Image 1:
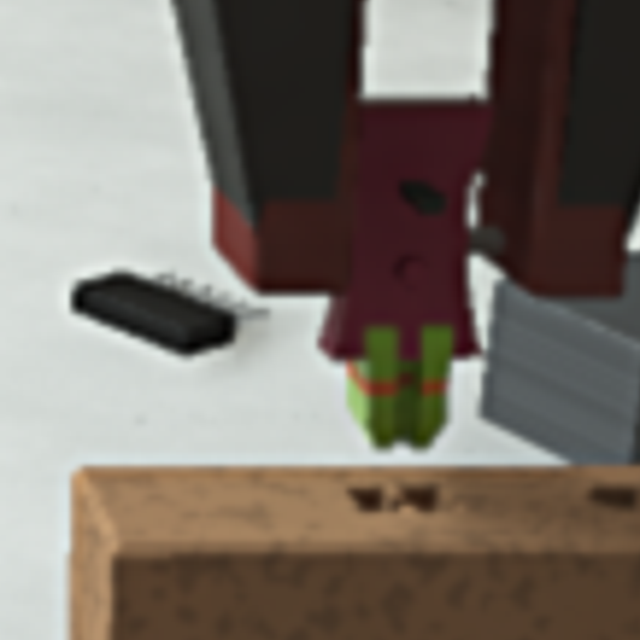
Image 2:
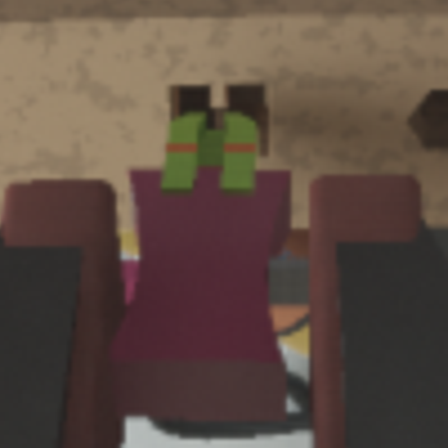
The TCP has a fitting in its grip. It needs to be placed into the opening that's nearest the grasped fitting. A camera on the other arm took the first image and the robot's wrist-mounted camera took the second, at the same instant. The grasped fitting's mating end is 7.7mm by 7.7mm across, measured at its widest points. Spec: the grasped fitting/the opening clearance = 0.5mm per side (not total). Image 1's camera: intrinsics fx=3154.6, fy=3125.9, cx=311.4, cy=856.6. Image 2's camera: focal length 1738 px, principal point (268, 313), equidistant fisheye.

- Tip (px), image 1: (396, 443)
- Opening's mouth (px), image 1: (402, 498)
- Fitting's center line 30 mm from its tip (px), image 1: (408, 112)
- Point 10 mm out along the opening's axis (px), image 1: (409, 391)
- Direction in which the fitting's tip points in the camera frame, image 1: [-0.02, 0.92, 0.39]
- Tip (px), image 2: (215, 135)
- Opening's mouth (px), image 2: (220, 123)
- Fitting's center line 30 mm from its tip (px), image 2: (196, 382)
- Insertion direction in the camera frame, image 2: [-0.01, -0.71, 0.70]
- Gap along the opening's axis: 5 mm
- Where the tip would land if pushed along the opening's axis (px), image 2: (216, 104)
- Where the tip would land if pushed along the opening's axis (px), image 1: (392, 491)

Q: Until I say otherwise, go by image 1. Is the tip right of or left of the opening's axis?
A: Left

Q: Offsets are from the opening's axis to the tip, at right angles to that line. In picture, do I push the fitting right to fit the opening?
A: Yes

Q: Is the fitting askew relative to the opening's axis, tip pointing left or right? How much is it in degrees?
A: Right, 2°

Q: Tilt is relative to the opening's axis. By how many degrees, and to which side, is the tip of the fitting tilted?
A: 2° to the right

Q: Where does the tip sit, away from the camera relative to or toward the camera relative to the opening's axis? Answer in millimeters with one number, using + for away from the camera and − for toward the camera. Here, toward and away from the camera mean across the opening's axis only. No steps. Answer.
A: +2

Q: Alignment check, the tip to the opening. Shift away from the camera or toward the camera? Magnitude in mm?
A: Toward, 2 mm
